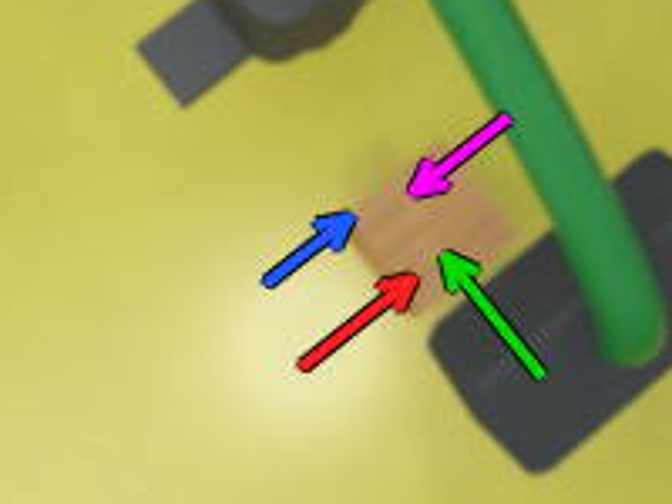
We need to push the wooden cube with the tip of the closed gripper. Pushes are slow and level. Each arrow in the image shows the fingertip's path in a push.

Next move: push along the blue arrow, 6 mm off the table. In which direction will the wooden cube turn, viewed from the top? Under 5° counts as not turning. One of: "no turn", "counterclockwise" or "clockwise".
clockwise

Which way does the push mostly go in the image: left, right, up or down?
right
